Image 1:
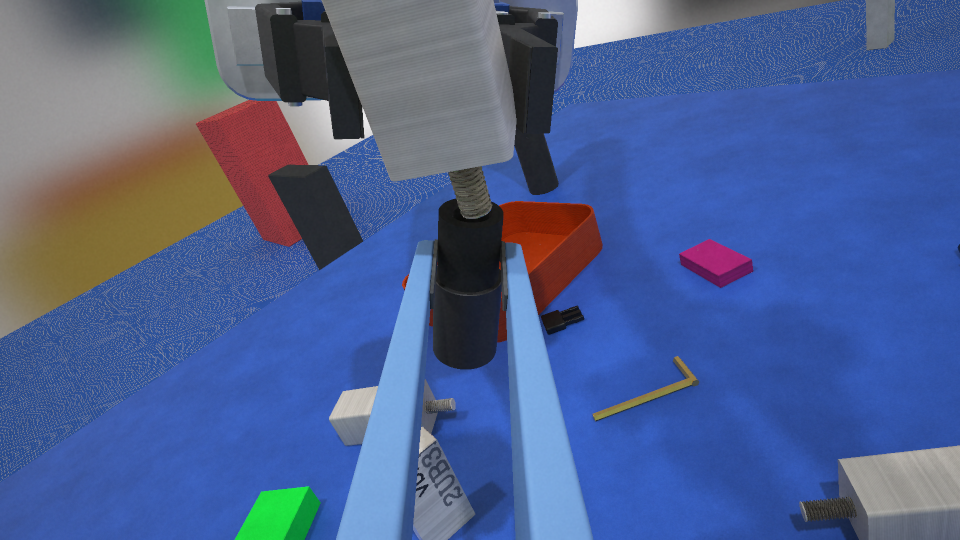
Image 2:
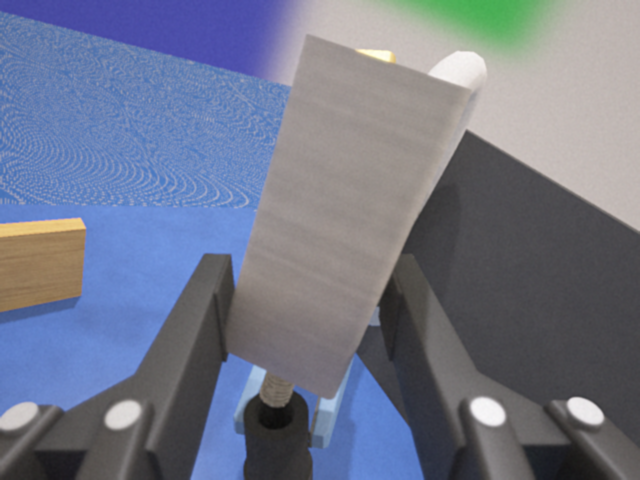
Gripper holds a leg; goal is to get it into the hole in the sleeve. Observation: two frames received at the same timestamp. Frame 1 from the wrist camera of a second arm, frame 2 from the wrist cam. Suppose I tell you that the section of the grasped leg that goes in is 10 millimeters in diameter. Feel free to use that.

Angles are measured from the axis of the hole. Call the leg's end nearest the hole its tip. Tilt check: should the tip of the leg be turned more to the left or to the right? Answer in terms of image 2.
right
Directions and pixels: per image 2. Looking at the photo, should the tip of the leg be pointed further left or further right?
It should be pointed further right.
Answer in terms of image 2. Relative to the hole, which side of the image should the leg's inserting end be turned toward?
Right
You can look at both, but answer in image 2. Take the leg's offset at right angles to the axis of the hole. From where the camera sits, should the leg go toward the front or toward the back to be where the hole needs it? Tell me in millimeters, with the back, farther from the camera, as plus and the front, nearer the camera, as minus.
-4 mm
